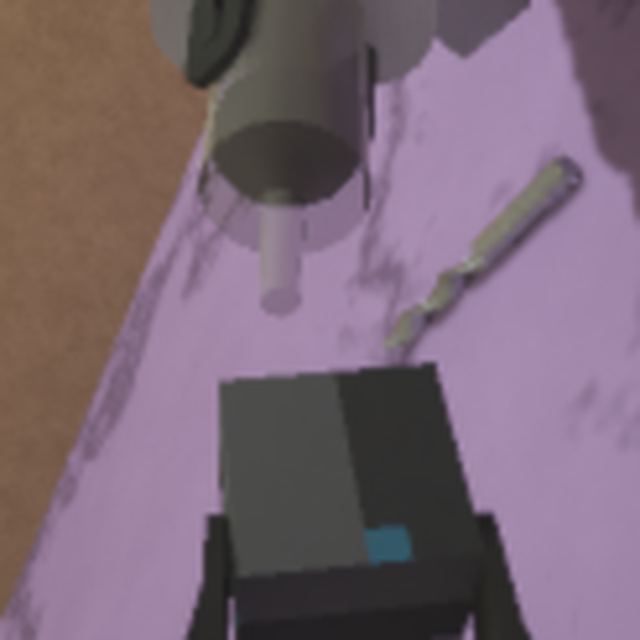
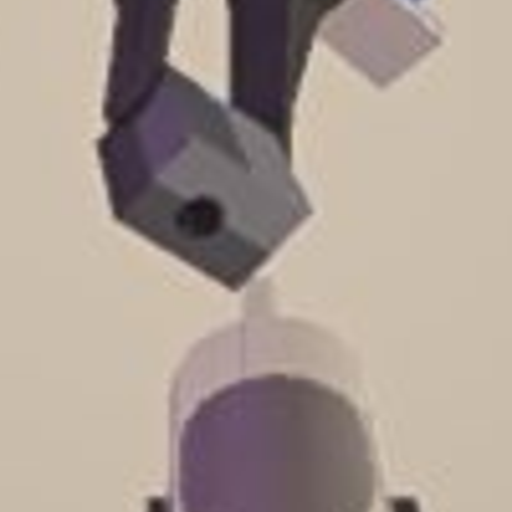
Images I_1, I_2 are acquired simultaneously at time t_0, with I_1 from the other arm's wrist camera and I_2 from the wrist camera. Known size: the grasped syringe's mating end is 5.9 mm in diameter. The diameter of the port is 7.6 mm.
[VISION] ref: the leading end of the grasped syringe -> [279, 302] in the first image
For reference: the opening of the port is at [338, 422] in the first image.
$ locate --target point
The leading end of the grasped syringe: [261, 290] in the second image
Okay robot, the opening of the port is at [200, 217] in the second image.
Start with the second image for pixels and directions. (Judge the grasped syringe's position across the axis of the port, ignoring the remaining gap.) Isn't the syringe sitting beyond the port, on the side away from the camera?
Yes

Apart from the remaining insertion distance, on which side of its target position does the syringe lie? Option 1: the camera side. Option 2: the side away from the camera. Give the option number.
2

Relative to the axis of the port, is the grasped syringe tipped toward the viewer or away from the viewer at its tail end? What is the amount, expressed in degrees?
Toward, 5°

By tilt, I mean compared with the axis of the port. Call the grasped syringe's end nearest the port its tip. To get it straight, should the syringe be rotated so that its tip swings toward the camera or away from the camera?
Toward the camera

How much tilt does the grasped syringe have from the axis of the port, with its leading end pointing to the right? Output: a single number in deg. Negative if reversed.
10

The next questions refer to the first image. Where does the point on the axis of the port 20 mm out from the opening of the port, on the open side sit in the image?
[313, 285]

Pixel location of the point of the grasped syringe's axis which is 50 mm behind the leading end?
[290, 70]

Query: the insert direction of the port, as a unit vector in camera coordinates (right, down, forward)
[0.11, 0.63, -0.77]

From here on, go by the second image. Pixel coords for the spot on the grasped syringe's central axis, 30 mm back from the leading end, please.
[274, 449]

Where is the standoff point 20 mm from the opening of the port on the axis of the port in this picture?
[230, 302]

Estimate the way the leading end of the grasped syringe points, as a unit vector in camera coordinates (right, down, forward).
[-0.01, -0.42, 0.91]

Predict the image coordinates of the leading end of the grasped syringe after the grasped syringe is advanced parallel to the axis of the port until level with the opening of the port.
[234, 223]

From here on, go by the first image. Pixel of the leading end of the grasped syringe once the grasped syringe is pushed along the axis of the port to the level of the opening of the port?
[296, 415]

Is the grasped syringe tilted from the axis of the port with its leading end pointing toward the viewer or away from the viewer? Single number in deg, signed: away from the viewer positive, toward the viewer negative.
-8
